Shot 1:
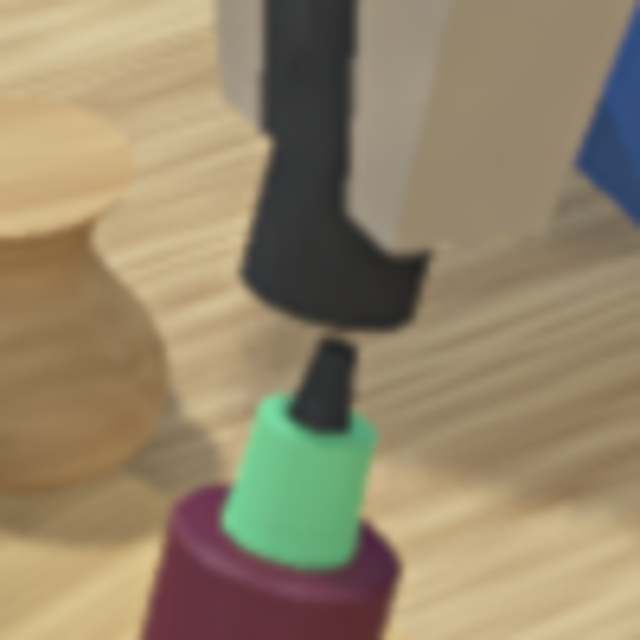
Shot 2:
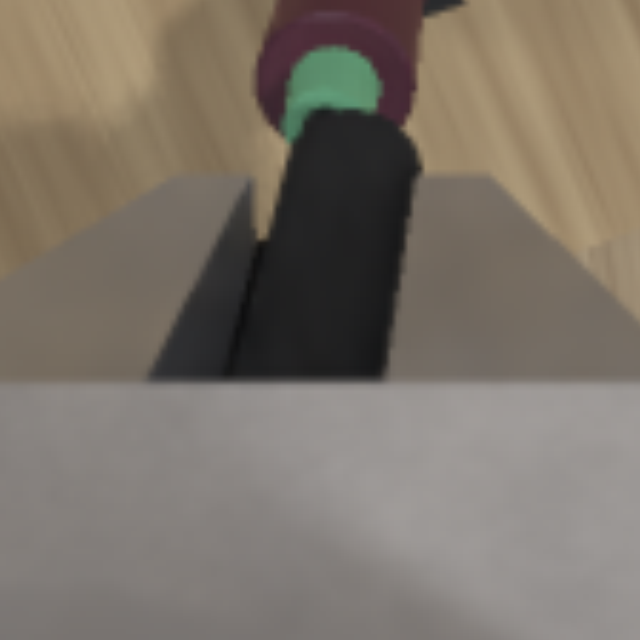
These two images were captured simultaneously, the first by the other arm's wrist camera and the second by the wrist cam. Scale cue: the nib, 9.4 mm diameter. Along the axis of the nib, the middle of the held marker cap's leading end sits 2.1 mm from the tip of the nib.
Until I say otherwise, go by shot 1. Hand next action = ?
Shift the held marker cap 2 mm right and 3 mm toward the camera. Then slide it straight on.
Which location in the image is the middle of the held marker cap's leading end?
(326,296)
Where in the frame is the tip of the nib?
(338,344)
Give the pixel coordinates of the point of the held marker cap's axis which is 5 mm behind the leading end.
(343,231)
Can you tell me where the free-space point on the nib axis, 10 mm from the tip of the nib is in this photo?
(373,212)
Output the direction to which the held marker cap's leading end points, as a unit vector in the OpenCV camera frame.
[-0.21, 0.93, 0.32]
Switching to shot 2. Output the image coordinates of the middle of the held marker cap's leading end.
(354,168)
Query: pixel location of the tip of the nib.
(320,156)
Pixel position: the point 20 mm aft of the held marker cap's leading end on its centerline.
(335,286)
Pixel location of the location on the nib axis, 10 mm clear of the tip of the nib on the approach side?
(309,210)
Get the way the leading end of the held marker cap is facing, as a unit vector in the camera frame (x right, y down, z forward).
[0.00, -0.40, 0.92]
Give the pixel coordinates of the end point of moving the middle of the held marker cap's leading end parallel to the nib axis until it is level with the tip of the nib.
(356,157)
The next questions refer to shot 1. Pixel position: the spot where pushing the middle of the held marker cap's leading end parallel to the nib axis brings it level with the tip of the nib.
(319,323)
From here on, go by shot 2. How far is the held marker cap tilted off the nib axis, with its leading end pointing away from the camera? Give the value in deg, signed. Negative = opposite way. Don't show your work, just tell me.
0
